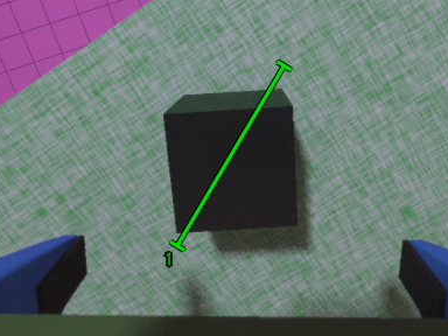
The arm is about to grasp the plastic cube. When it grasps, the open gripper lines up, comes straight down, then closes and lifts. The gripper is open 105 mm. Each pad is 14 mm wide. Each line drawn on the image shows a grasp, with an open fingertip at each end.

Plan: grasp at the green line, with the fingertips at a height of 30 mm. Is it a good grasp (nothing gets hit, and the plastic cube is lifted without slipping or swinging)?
Yes
